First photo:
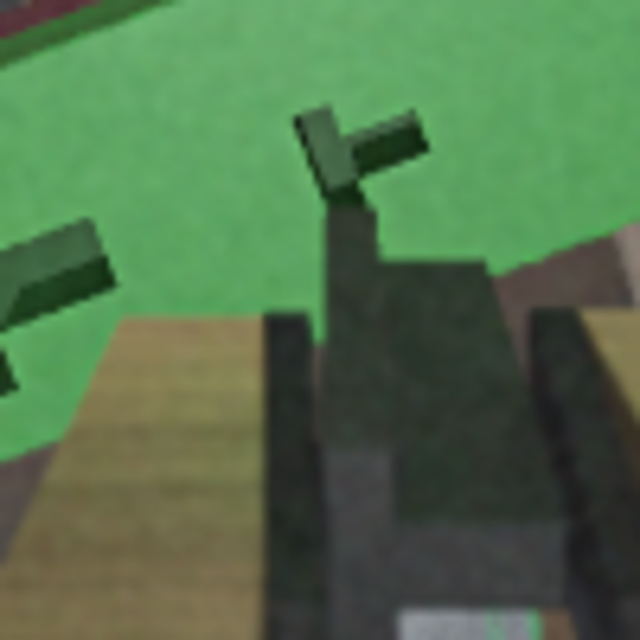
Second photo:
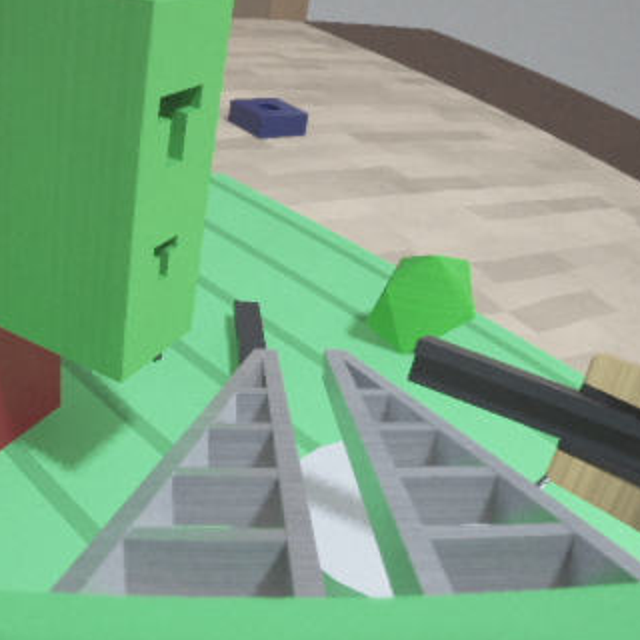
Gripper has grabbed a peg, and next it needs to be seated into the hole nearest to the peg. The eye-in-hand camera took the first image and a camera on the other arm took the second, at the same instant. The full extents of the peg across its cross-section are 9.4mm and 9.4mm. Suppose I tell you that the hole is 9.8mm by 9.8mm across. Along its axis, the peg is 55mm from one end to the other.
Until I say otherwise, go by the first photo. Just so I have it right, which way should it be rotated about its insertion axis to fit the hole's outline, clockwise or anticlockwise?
Anticlockwise
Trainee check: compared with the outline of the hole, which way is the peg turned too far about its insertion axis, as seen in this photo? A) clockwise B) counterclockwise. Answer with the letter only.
A
